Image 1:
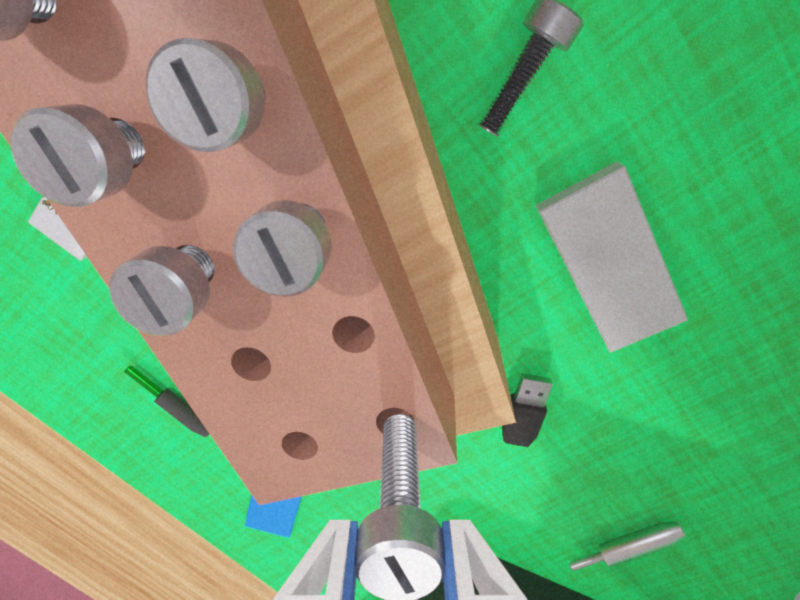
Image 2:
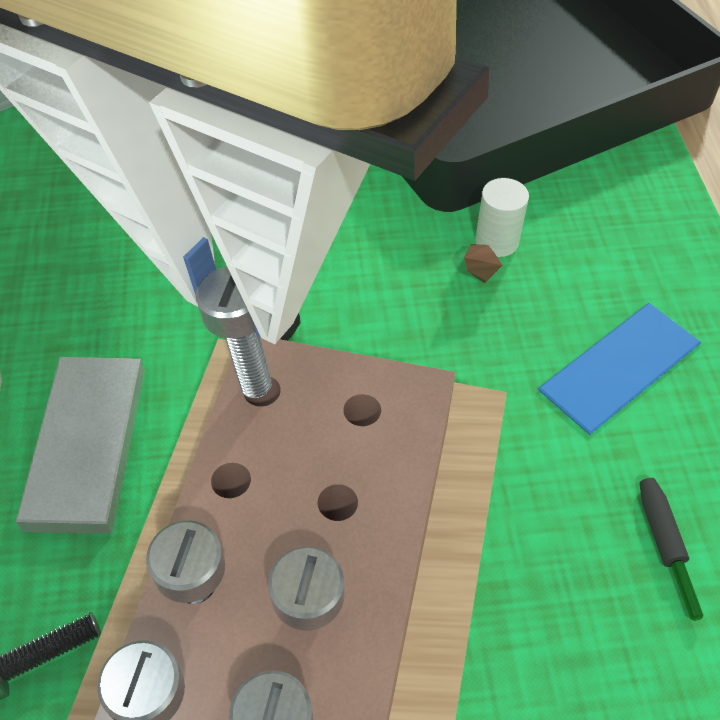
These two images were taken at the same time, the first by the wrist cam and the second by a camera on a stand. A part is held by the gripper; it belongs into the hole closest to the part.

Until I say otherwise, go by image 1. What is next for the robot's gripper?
Tilt the part's tail end 4° to the left, pivoting on its tip. Shift the part 1.2 mm to the left and 0.5 mm further from the camera. Then push it straight in.
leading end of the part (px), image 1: (400, 426)
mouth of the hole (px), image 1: (395, 423)
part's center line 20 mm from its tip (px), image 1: (400, 495)
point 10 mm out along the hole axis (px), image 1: (391, 454)
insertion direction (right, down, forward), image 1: [0.08, -0.45, 0.89]
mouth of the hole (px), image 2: (261, 390)
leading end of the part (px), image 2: (256, 386)
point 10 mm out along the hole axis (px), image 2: (258, 367)
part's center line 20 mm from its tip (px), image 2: (242, 335)
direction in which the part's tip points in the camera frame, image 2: [0.07, 0.60, 0.80]
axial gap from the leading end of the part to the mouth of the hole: 1.5 mm
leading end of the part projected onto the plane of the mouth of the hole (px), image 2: (256, 389)
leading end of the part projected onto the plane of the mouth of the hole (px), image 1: (400, 422)
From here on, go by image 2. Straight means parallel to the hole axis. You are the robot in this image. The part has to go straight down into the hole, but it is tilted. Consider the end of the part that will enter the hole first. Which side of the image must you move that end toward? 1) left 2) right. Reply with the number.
1
